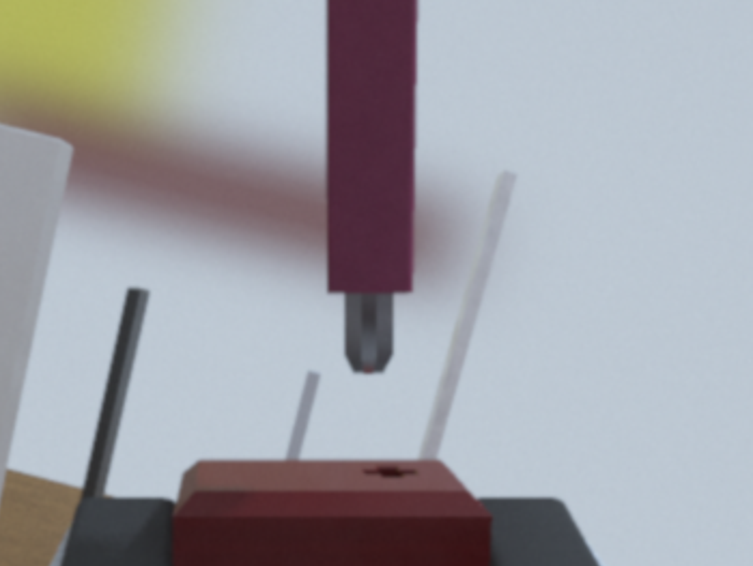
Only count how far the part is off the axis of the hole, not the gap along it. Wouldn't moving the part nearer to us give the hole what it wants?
No
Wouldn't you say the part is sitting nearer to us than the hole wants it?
Yes
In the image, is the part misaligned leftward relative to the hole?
Yes
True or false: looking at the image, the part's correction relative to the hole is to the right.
True
